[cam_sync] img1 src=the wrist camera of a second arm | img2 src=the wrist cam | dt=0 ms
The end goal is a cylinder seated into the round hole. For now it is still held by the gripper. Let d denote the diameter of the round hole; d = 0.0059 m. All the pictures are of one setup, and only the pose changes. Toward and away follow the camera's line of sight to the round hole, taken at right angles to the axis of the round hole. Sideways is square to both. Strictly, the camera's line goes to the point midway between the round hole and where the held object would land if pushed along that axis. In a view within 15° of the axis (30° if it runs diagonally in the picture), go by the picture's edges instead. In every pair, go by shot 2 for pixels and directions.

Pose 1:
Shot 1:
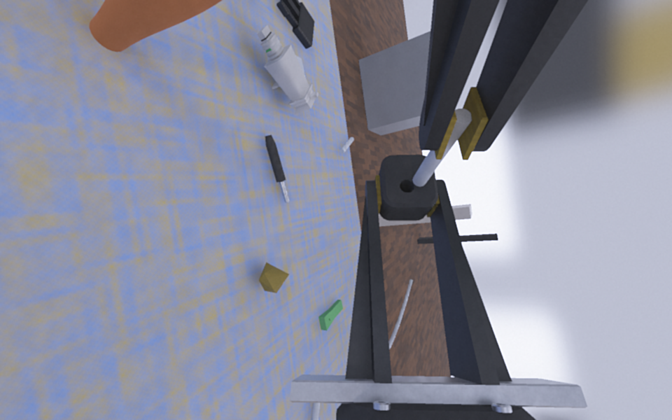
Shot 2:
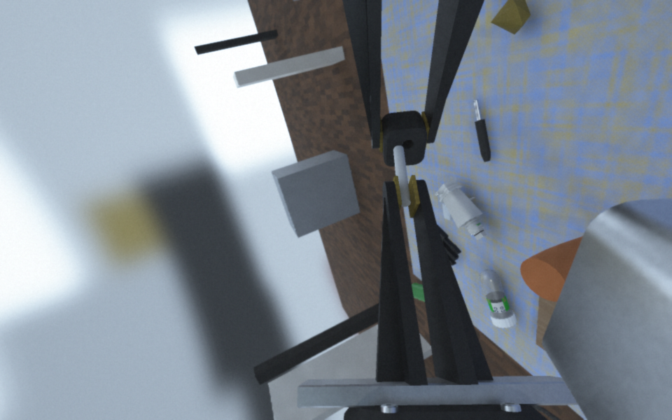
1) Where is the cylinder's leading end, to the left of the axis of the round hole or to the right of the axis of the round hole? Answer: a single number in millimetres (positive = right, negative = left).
-5

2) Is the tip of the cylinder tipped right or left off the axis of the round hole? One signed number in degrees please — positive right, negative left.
3
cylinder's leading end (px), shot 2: [398, 149]

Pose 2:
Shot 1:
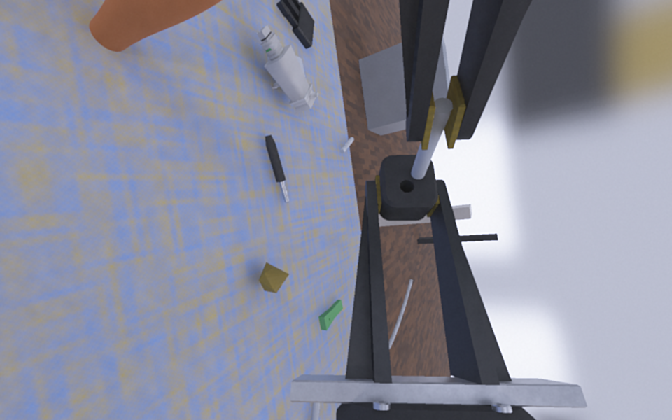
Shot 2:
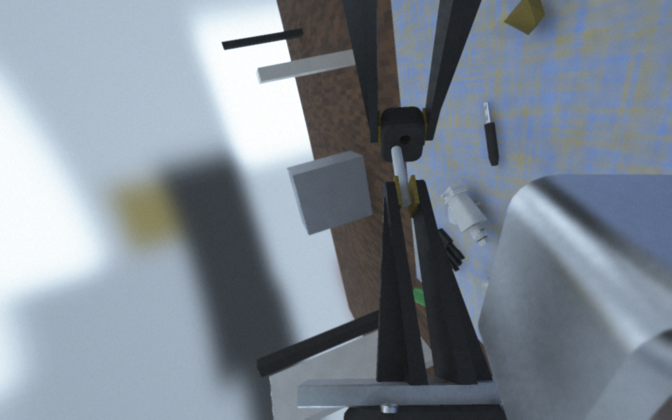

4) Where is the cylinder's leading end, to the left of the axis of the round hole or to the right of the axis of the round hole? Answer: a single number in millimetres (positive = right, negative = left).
-5

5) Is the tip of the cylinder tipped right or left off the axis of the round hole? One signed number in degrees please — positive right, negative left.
-3
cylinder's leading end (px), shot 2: [396, 150]

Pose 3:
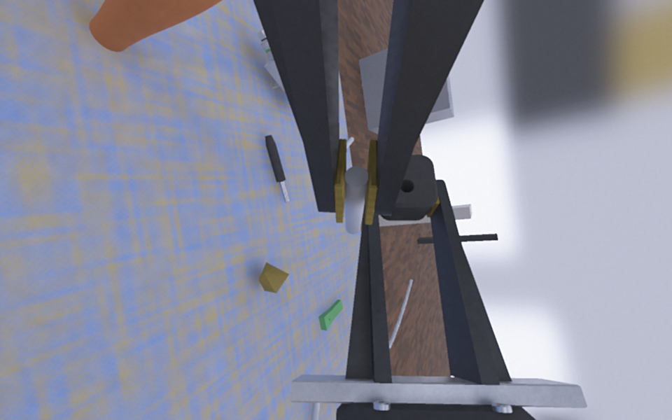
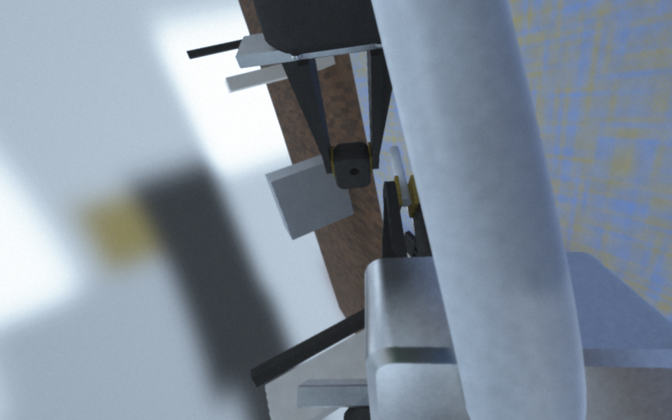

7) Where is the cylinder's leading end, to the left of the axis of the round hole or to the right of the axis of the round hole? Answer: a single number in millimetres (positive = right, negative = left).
25

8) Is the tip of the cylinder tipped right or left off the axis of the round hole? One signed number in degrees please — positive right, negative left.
0
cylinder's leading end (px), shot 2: [393, 149]

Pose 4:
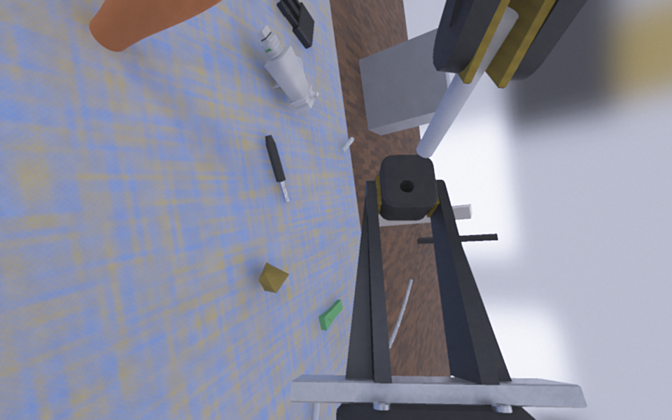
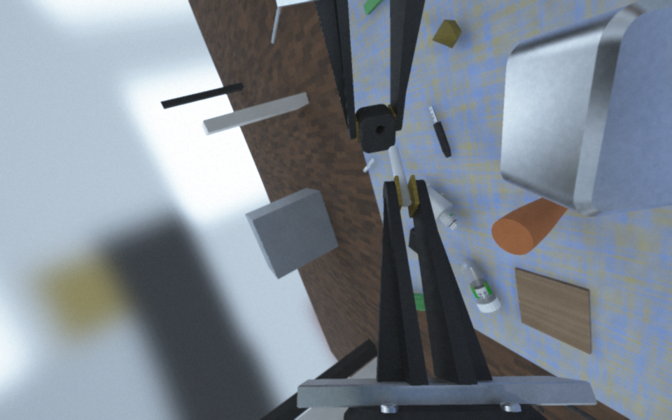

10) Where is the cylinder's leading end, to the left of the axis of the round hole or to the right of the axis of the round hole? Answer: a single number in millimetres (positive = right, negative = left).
1

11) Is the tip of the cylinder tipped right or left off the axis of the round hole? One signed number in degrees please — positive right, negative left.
10
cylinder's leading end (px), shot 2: [393, 149]

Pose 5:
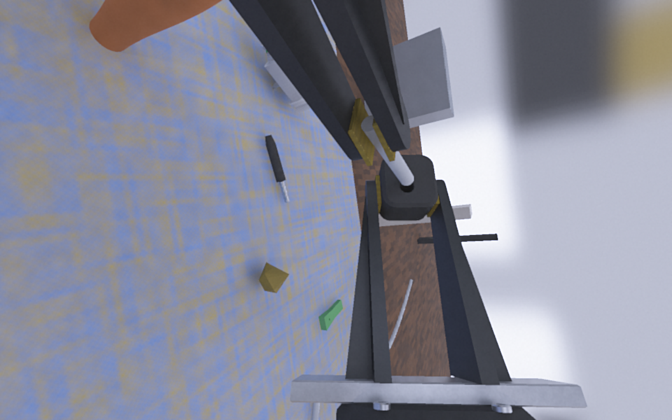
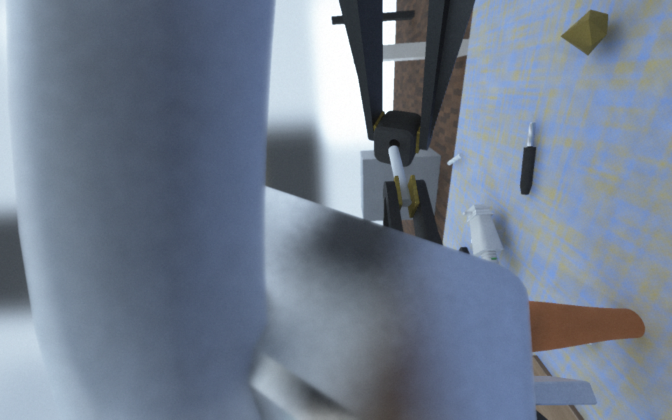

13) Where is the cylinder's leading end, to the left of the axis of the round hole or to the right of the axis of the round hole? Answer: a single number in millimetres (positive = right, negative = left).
1

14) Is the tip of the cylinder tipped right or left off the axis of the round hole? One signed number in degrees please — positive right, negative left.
-25
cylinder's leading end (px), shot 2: [393, 149]
